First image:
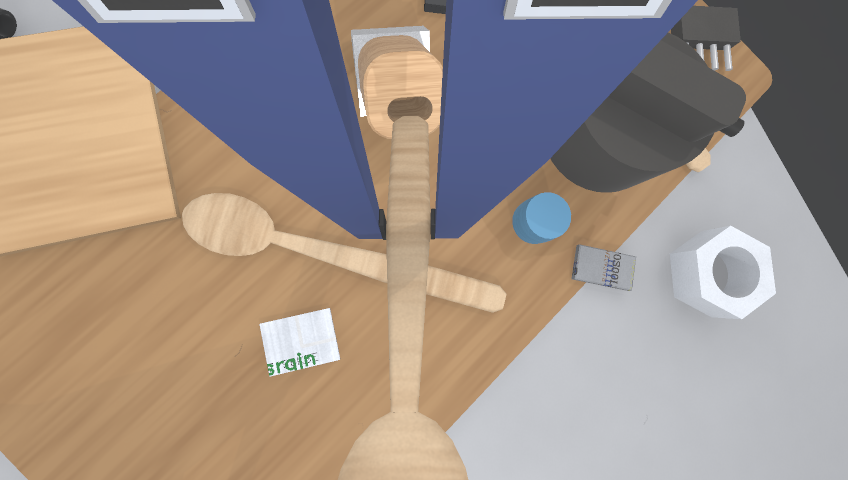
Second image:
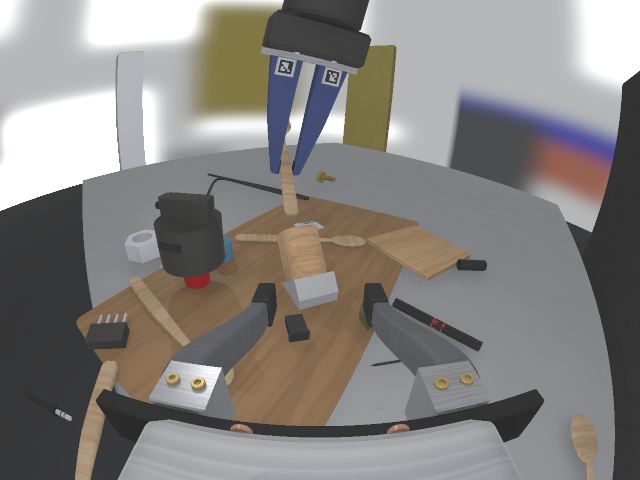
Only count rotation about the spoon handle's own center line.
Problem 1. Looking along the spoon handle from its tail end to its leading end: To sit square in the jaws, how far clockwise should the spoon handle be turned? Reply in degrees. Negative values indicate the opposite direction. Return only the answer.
0
